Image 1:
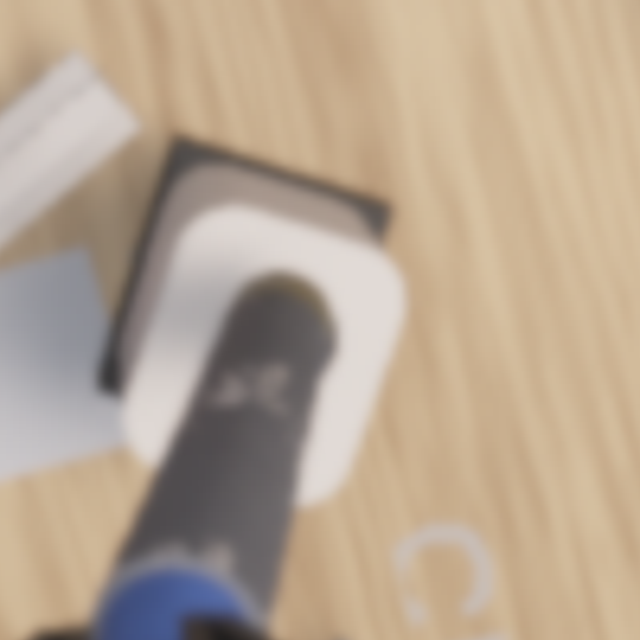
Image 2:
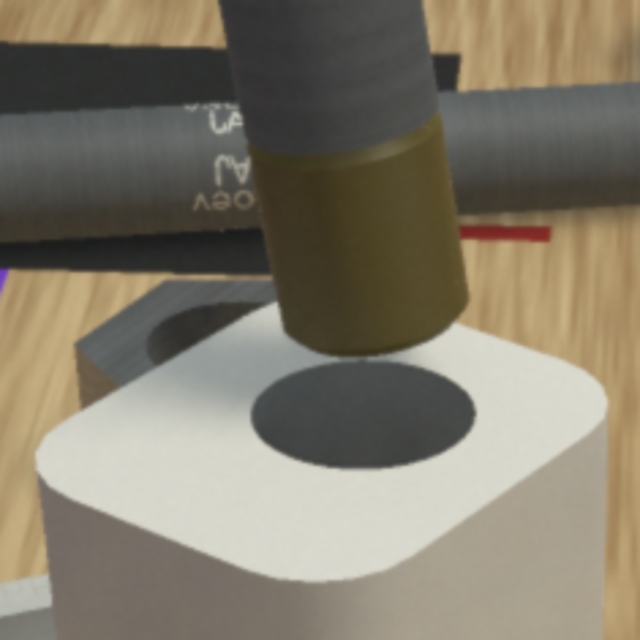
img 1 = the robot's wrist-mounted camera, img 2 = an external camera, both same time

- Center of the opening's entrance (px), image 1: (278, 340)
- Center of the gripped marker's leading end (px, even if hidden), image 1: (281, 320)
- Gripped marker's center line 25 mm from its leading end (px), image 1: (266, 364)
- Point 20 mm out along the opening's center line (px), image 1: (293, 379)
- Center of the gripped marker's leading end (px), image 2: (378, 323)
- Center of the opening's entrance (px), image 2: (363, 413)
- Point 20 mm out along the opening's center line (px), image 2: (353, 137)
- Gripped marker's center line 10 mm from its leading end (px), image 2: (353, 184)
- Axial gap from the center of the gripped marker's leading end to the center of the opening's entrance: 5.0 mm
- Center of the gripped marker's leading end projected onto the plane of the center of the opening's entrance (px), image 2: (380, 388)
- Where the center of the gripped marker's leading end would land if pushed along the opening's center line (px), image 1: (277, 311)
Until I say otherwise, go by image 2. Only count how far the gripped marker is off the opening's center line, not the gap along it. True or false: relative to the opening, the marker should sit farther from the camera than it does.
False
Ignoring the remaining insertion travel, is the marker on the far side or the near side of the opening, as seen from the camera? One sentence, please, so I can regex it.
It is on the far side.
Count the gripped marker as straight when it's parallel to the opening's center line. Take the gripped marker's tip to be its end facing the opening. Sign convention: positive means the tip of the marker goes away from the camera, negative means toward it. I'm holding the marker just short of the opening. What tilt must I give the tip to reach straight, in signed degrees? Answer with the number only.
4
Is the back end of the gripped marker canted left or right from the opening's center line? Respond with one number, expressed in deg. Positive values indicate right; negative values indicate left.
-8
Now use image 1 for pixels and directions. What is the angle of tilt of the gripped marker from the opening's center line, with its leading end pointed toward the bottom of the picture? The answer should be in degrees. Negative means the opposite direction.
1
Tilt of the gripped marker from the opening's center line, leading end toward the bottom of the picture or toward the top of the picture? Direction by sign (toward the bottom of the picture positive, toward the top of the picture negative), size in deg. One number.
1
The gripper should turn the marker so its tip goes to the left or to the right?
So the tip goes to the left.
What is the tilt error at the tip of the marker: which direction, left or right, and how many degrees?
Right, 9°
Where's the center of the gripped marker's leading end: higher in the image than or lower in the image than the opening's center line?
Higher
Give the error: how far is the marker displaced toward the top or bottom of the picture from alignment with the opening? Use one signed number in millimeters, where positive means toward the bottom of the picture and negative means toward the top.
-3.7 mm
